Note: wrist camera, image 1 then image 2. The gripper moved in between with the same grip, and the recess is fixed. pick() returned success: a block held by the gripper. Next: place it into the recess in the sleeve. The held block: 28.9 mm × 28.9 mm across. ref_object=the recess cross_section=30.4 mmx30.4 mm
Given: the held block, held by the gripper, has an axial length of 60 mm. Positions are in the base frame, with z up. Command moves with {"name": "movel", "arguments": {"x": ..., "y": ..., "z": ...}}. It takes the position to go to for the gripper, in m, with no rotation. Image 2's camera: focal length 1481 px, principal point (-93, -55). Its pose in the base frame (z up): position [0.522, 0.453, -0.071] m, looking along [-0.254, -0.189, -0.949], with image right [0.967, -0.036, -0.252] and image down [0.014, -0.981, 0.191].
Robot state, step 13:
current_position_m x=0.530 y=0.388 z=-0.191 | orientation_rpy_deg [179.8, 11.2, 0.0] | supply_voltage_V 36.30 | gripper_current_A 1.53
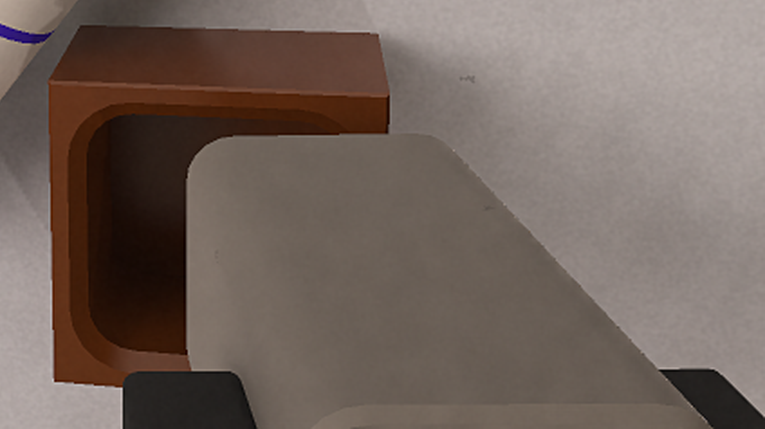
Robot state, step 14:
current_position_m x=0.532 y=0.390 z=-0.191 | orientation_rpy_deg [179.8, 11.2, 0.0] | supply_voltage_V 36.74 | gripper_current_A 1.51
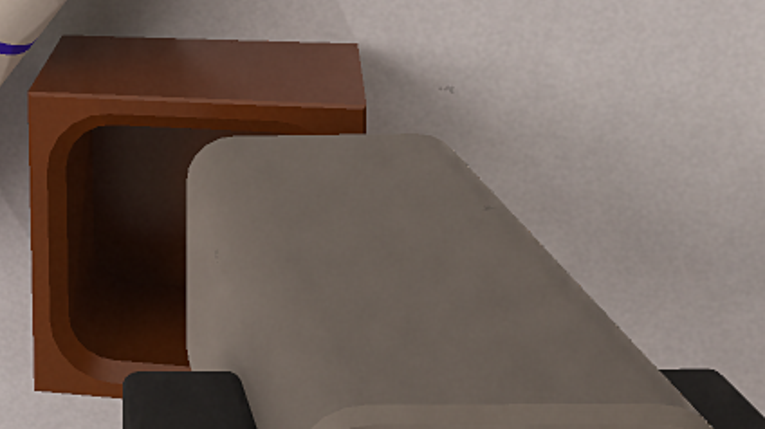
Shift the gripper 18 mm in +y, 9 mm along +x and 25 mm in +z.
{"name": "movel", "arguments": {"x": 0.541, "y": 0.408, "z": -0.166}}
